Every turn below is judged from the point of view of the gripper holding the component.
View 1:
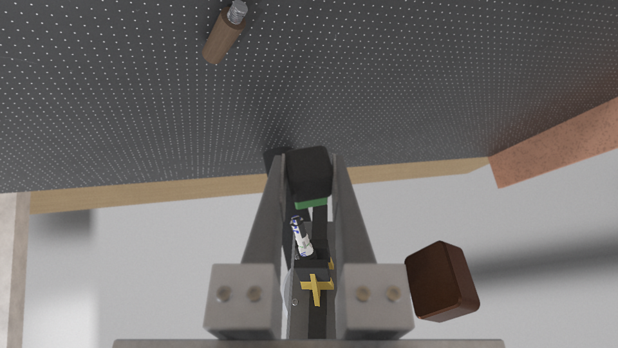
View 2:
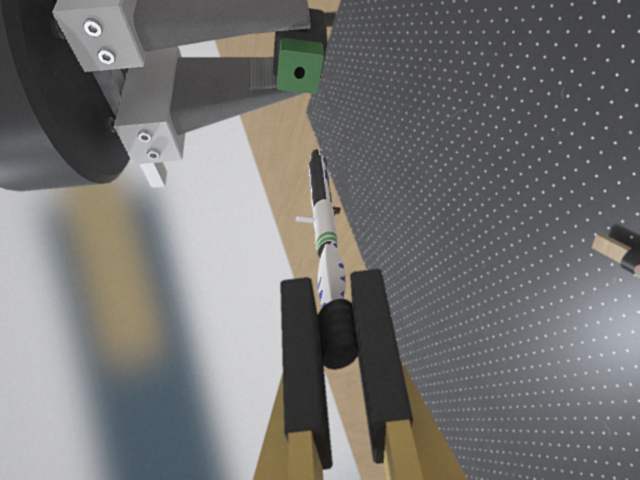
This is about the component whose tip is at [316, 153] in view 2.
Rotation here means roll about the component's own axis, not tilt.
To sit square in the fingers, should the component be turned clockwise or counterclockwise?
Counterclockwise
